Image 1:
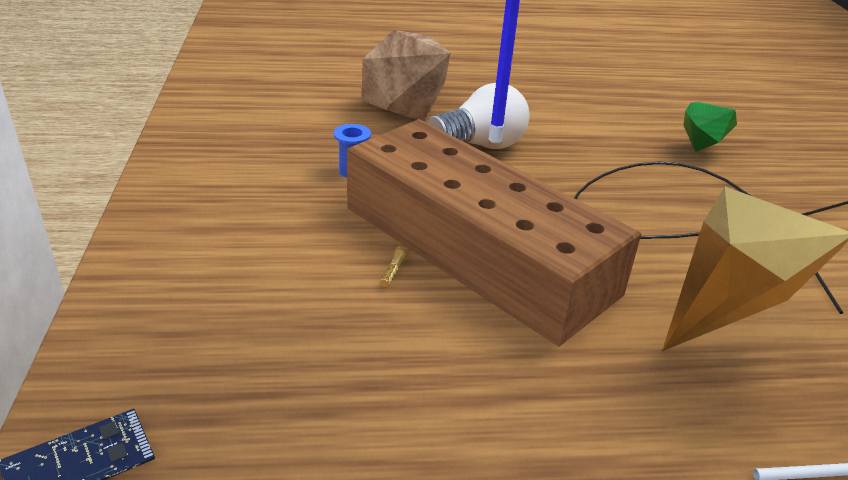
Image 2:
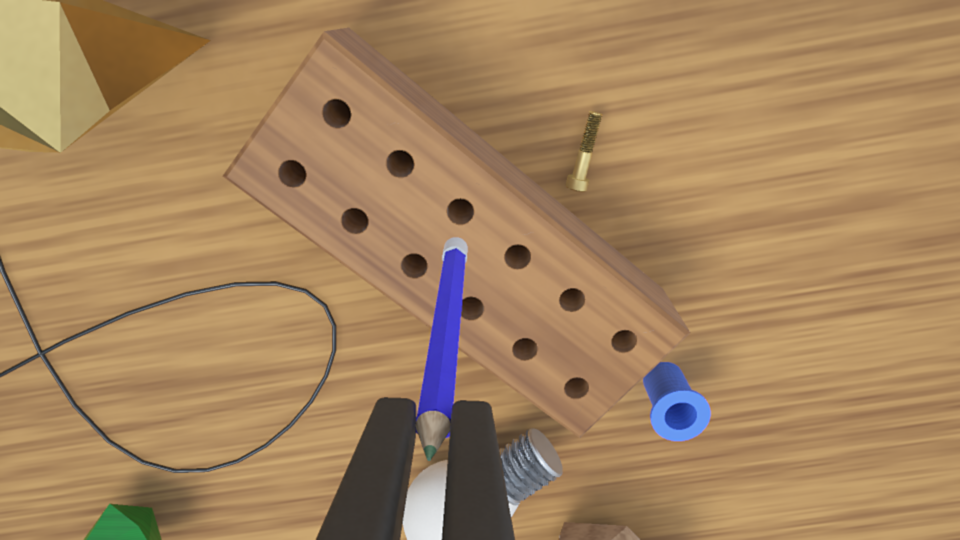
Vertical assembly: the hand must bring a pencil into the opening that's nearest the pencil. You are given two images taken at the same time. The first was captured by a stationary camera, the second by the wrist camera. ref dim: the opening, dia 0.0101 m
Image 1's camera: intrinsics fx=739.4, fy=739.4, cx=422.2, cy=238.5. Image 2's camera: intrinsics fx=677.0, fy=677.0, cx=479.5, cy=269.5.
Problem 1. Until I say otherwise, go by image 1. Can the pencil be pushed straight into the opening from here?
Yes. It's lined up and straight, so guide it straight in.
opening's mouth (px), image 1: [487, 203]
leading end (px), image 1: [495, 140]
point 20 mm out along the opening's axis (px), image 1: [490, 173]
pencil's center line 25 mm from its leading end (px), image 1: [500, 98]
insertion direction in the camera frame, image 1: [-0.05, 0.81, 0.59]
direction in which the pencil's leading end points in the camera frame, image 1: [-0.05, 0.80, 0.59]
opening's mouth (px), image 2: [460, 211]
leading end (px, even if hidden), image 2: [455, 247]
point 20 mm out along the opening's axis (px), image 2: [458, 228]
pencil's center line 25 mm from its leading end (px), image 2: [452, 277]
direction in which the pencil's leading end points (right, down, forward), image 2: [0.01, -0.36, 0.93]
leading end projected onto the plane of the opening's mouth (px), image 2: [460, 210]
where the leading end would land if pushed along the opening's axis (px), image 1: [487, 204]

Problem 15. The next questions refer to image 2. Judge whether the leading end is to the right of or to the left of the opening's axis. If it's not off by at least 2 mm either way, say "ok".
ok
